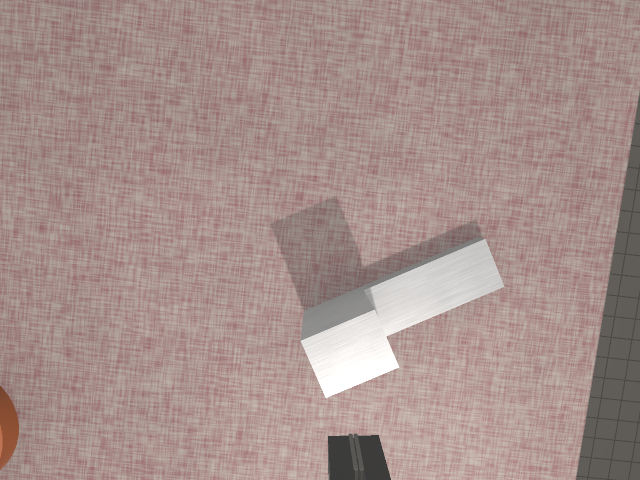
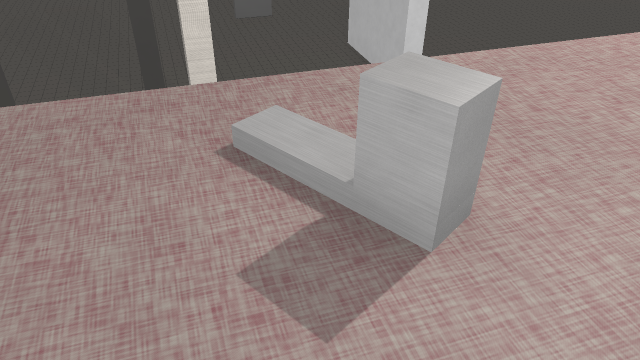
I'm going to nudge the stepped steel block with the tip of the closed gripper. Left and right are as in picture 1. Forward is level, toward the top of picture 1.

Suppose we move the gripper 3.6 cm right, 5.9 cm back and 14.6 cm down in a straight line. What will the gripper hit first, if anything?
Nothing
